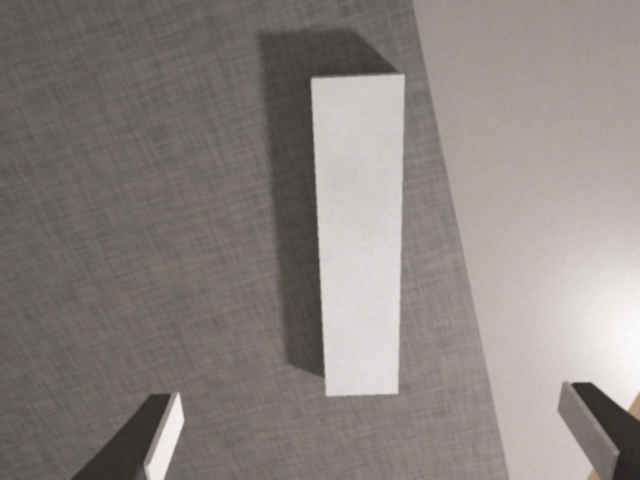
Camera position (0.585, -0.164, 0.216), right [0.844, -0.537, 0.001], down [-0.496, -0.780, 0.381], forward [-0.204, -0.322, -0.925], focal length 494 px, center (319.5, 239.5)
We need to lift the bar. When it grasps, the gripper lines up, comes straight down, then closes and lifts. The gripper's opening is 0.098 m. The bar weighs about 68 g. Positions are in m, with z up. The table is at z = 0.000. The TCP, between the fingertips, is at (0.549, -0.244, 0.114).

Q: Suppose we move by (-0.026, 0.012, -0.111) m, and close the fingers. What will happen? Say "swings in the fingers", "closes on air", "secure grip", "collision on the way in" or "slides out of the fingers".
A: collision on the way in
